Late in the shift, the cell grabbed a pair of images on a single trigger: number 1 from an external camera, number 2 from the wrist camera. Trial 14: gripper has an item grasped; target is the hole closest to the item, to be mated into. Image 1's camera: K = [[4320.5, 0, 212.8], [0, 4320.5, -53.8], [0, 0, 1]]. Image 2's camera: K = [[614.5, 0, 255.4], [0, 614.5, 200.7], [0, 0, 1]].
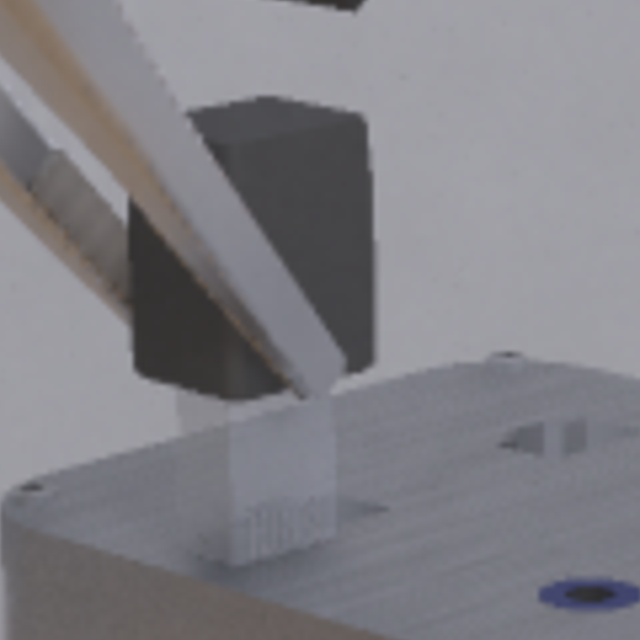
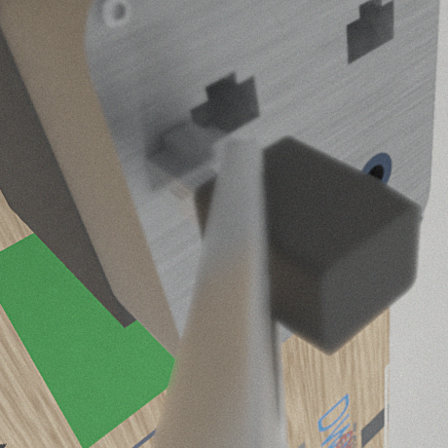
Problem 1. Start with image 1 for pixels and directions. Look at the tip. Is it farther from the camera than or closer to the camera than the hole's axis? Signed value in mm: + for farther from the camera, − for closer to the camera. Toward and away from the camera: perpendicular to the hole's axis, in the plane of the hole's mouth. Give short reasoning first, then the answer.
Image 1: tip at [259, 545], hole at [310, 516]
Image 2: tip at [183, 159], hole at [226, 113]
Let g be the gap along the axis, d the offset away from image 1's camera, and s the offset to the right in image 1
s ≈ -4.4 mm
In image 1 it looks -2.4 mm out along the axis: 0.96 g + 0.29 d = -2.4
In image 2 it looks 9.0 mm across the axis (down is positive): -1.0 d - 0.06 s = 9.0
Solving: g = 0.1 mm, d = -8.7 mm
So: -8.7
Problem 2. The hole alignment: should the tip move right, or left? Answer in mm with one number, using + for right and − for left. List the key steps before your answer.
Tip at [259, 545], hole at [310, 516]
Gap along the axis ≈ 0.2 mm
Pushed straight in, it lands at [259, 547]
Its miss has a component of 52.1 px left
Scale that way ≈ 11.79 px/mm
Offset = 52.1 / 11.79 = 4.4 mm
So: +4.4
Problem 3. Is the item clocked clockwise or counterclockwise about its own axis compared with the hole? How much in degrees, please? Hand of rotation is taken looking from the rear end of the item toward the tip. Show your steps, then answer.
Across its tip, its midline runs from [206, 560] to [310, 531]
Matched to the hole, that would run from [208, 561] to [308, 530]
So it's rolled about 2° clockwise
So: Clockwise, 2°
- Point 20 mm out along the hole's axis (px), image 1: [305, 289]
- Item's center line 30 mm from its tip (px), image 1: [250, 196]
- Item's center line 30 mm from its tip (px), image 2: [330, 253]
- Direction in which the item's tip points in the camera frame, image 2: [-0.65, -0.41, 0.64]
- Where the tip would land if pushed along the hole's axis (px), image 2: [182, 159]
